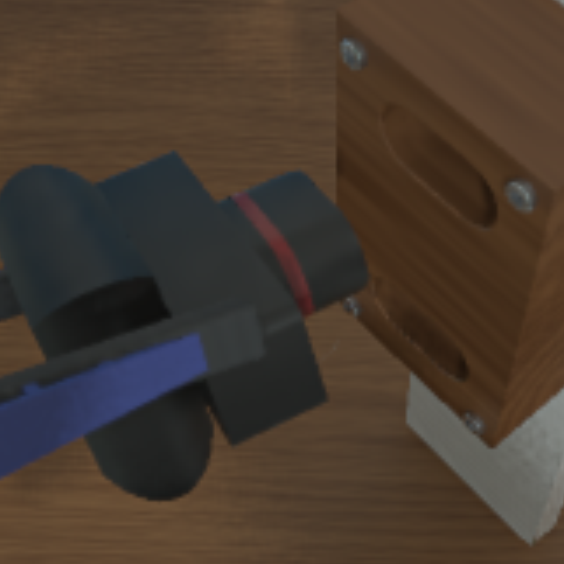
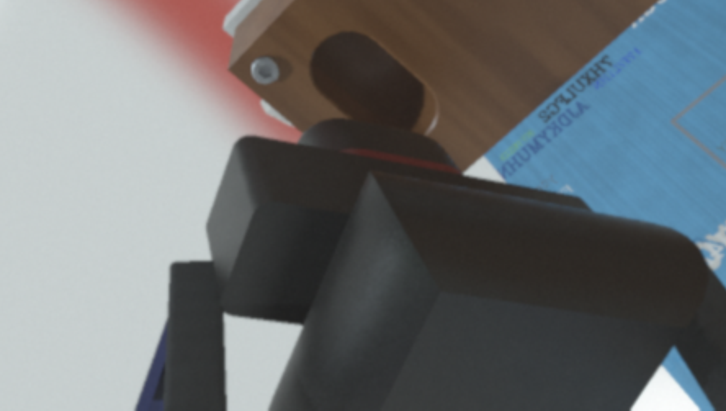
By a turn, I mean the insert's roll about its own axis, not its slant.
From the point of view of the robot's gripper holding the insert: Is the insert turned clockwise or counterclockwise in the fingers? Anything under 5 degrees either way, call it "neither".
clockwise

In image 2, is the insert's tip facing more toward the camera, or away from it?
away

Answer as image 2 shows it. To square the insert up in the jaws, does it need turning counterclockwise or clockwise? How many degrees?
17 degrees counterclockwise
